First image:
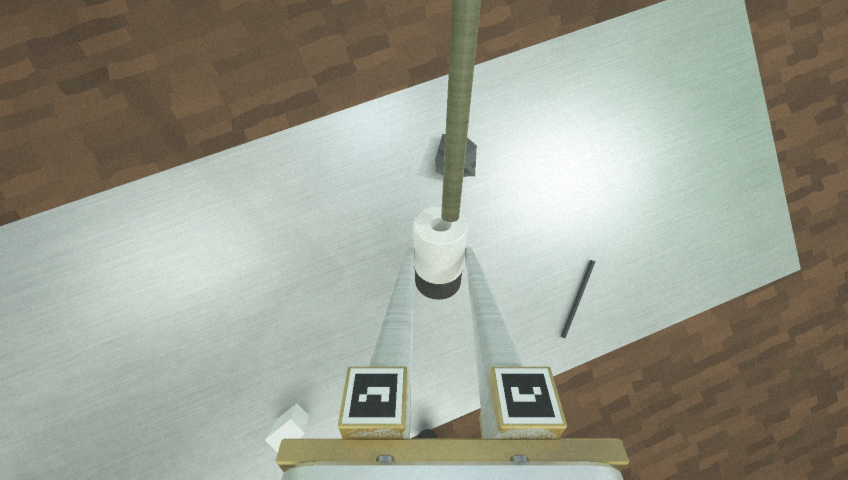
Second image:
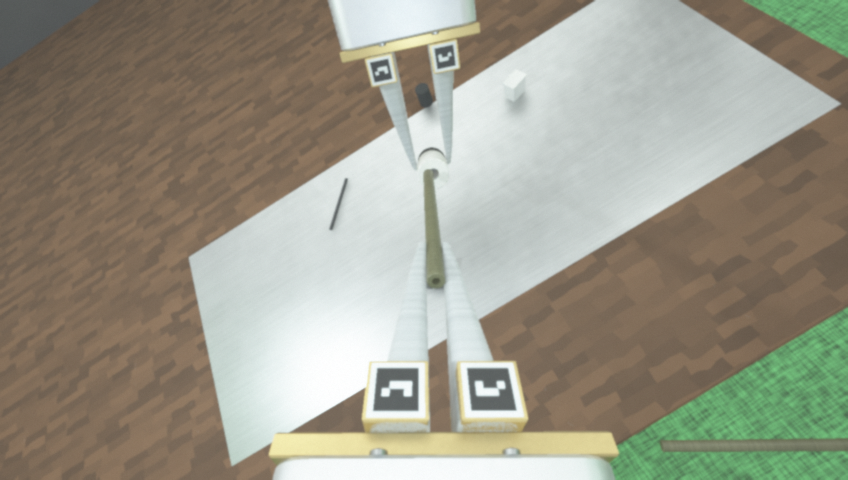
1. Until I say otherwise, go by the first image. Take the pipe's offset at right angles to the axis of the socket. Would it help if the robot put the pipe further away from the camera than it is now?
Yes

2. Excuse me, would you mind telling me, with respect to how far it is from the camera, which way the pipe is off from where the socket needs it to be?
Too near the camera

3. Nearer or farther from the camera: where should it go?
farther

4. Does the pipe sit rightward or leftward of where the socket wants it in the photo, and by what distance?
Rightward, 3.9 mm

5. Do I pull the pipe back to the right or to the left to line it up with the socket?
left

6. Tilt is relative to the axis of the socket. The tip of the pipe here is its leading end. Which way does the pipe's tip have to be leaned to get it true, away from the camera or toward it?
Away
